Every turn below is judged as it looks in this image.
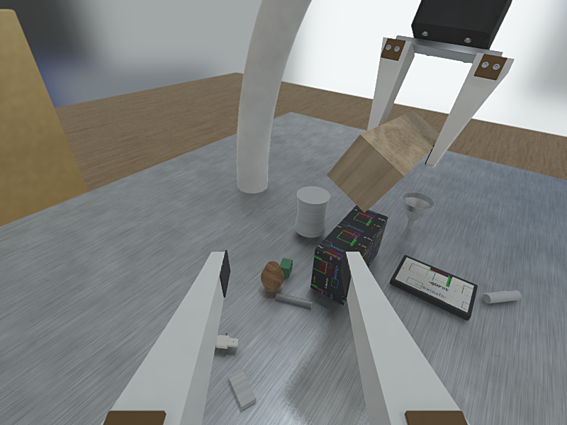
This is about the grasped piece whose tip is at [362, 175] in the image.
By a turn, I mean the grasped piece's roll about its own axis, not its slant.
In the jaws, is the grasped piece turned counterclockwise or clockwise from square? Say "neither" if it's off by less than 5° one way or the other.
Clockwise
